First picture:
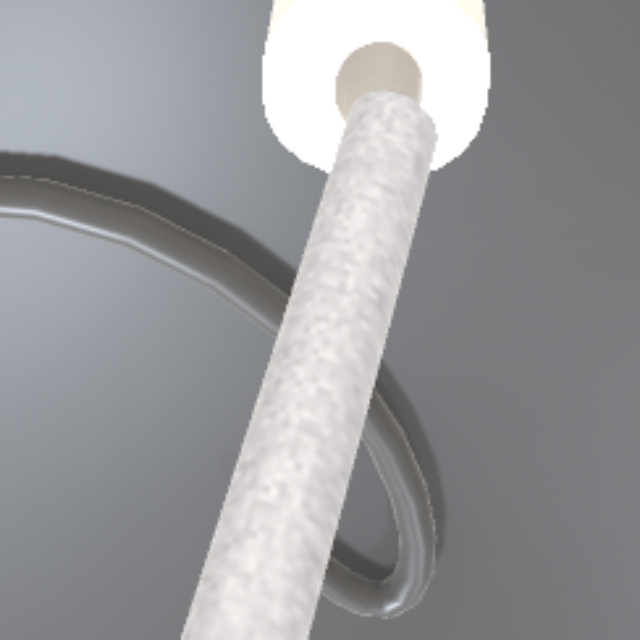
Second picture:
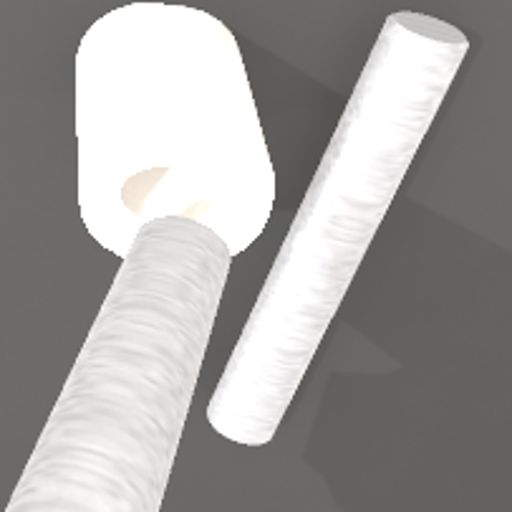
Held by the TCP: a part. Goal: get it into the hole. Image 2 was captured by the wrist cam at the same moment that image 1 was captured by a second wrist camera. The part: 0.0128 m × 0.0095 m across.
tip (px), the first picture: (394, 123)
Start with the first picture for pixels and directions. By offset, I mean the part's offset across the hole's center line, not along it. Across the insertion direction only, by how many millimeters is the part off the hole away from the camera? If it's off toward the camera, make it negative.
-1.4 mm
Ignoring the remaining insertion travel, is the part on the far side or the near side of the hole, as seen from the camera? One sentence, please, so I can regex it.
It is on the near side.
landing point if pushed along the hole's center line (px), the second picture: (177, 208)
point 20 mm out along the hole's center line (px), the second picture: (183, 305)
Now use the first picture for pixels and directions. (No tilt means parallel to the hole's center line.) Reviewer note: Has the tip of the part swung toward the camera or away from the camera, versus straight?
The tip has swung 18° toward the camera.
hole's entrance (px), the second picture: (168, 198)
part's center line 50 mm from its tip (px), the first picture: (257, 595)
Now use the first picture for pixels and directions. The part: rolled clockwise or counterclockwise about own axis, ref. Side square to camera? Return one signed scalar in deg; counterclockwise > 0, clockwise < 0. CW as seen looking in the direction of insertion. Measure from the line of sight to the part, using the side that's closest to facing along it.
12
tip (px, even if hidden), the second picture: (183, 247)
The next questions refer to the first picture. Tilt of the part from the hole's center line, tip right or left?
right
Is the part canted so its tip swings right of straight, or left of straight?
Right
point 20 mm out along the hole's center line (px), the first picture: (375, 207)
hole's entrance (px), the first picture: (378, 93)
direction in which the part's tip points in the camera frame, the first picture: [0.33, -0.76, 0.56]
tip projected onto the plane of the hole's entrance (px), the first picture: (394, 82)
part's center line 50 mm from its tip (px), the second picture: (87, 498)
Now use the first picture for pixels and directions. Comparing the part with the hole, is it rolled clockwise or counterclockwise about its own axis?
counterclockwise
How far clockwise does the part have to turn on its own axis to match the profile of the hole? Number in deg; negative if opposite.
4
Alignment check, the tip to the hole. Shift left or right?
left
